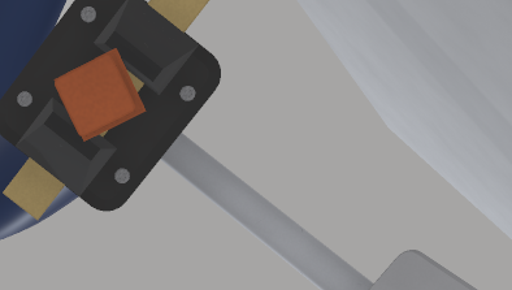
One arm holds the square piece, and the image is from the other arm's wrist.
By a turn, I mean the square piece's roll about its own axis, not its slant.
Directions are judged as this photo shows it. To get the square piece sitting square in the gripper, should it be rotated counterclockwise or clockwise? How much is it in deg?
counterclockwise, 26°
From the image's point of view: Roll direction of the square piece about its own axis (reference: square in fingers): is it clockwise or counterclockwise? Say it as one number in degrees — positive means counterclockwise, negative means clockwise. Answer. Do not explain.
-26
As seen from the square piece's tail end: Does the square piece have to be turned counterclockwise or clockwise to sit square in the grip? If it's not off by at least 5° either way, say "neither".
clockwise
